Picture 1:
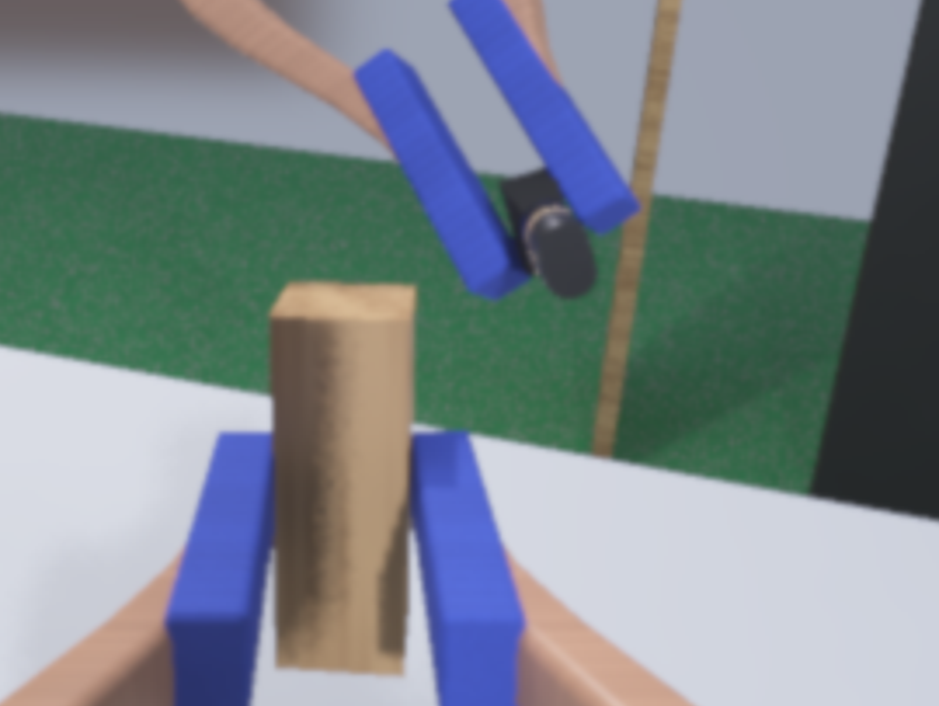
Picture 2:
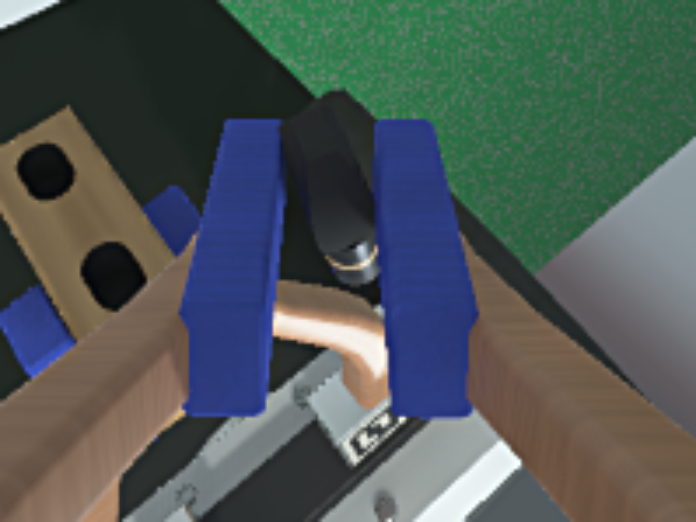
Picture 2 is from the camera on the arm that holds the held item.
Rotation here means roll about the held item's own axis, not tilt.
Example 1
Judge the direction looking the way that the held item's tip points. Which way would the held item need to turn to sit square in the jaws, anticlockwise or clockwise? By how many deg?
20° clockwise
